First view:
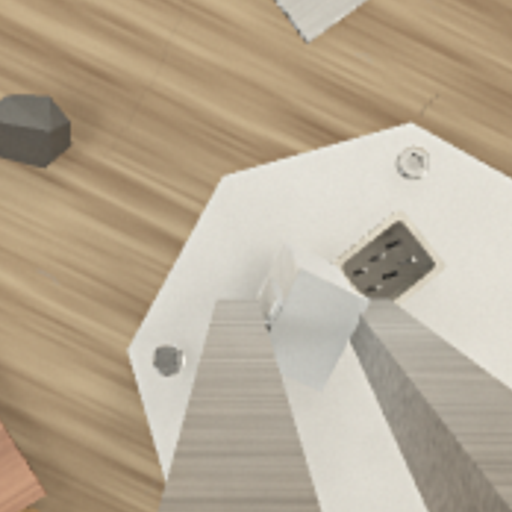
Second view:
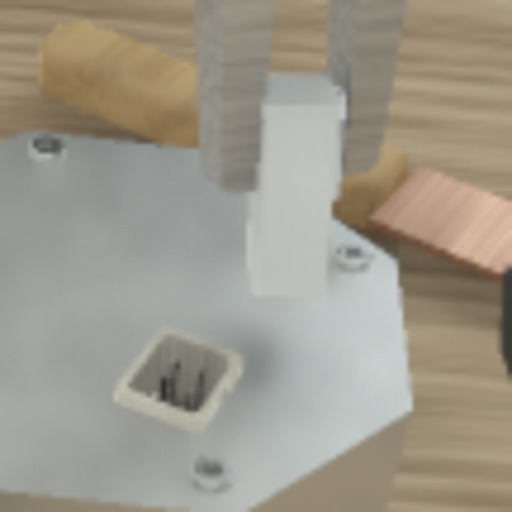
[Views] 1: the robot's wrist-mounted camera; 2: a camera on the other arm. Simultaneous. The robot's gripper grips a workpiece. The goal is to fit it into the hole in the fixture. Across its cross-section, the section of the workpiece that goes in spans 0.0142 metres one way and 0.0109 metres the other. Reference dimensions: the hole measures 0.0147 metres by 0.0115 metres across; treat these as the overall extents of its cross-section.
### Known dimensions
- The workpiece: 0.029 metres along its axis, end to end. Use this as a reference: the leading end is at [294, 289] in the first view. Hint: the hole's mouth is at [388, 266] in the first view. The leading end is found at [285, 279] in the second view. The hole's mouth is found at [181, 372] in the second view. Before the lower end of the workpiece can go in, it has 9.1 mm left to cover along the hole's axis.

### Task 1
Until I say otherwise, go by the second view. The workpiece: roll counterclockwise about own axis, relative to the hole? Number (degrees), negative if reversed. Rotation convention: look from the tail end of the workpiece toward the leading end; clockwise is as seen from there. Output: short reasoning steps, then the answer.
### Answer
Across its leading end, its midline runs from [249, 279] to [320, 279]
Matched to the hole, that would run from [251, 273] to [319, 285]
So it's rolled about 26° counterclockwise
Answer: 26
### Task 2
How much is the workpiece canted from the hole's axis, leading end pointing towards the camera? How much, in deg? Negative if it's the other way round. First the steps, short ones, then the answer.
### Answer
If it were straight, the workpiece would be seen about 54° from end-on
It's seen about 68° from end-on
Its tail end leans 68 - 54 = 14° away from the camera, so its leading end points towards the camera
Answer: 14
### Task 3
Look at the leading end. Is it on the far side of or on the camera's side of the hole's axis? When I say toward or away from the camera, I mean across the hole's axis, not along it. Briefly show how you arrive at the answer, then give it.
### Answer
The second view: leading end at [285, 279], hole at [181, 372]
The first view: leading end at [294, 289], hole at [388, 266]
Let g be the gap along the axis, d the offset away from the second view's camera, and s the offset to the right in the second view
s ≈ 12.9 mm
In the second view it looks 16.2 mm out along the axis: 0.77 g + 0.64 d - 0.02 s = 16.2
In the first view it looks -16.8 mm out along the axis: 0.24 g - 0.78 d - 0.58 s = -16.8
Solving: g = 9.1 mm, d = 14.8 mm
Answer: Far side
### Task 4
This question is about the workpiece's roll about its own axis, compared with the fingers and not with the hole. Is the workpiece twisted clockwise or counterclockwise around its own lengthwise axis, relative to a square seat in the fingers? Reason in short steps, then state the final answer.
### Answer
Across its leading end, its midline runs from [249, 279] to [320, 279]
Square in the fingers, that would run from [254, 285] to [315, 273]
So it's rolled about 25° clockwise
Answer: Clockwise
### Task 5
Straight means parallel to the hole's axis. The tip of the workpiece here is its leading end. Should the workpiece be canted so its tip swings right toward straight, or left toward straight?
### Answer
Left
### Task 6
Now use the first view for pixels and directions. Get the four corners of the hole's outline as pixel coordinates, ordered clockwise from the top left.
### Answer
[338, 266], [399, 217], [438, 265], [377, 314]
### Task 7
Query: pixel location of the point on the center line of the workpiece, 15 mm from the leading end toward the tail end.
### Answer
[302, 309]
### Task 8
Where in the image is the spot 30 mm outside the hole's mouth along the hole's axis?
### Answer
[433, 251]
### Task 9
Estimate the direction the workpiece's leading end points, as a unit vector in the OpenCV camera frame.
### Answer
[0.01, -0.26, 0.96]
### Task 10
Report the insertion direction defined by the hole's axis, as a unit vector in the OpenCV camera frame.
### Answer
[-0.04, 0.01, 1.00]
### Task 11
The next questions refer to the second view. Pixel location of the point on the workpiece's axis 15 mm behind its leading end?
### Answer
[291, 184]
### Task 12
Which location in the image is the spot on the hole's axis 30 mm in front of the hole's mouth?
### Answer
[206, 205]
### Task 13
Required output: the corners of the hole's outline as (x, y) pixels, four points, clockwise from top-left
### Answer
[166, 332], [235, 358], [196, 415], [125, 387]
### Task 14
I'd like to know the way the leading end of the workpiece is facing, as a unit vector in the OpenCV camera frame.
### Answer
[-0.02, 0.90, 0.43]
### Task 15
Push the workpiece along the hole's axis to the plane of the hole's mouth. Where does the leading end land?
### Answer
[275, 326]
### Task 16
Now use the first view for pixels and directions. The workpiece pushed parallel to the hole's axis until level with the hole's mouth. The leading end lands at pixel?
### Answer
[287, 291]
